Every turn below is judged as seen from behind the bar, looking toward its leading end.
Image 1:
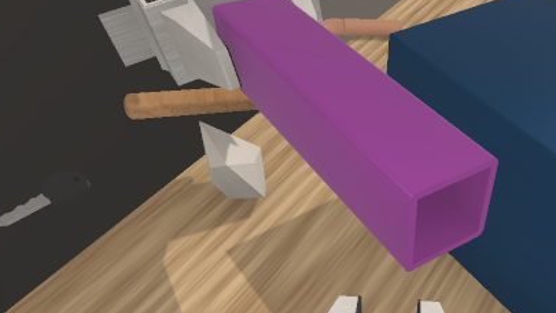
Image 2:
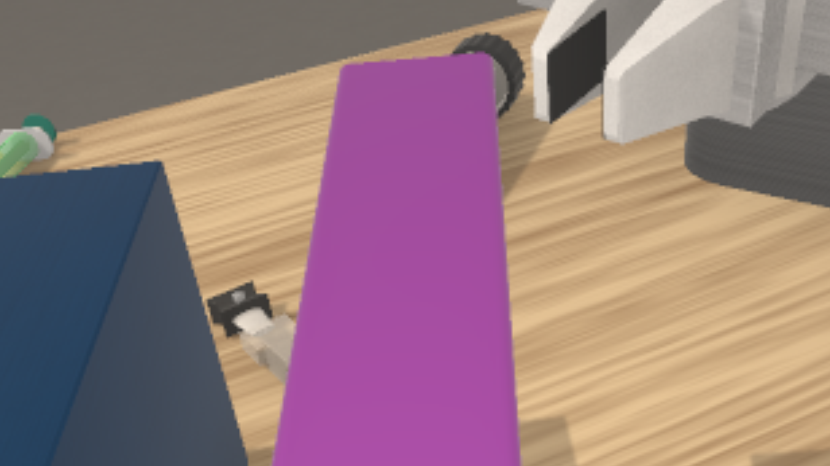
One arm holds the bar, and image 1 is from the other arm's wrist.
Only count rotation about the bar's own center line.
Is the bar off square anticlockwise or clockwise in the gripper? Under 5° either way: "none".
anticlockwise
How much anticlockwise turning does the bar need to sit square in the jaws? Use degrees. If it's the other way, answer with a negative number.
-7
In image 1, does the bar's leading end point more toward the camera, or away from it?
toward
